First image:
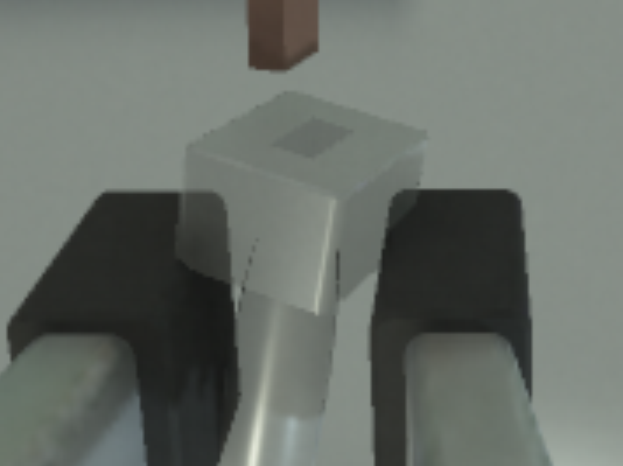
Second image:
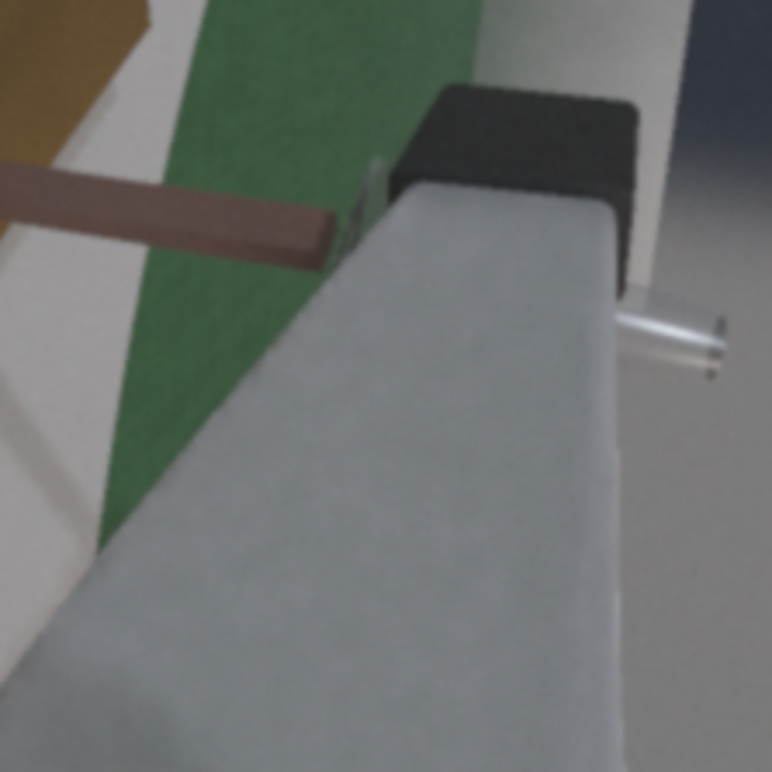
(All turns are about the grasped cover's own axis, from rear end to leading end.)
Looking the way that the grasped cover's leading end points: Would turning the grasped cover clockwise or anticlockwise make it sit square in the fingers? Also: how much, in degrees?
20° clockwise

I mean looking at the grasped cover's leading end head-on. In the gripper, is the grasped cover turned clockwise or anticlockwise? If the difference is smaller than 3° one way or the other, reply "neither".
Clockwise
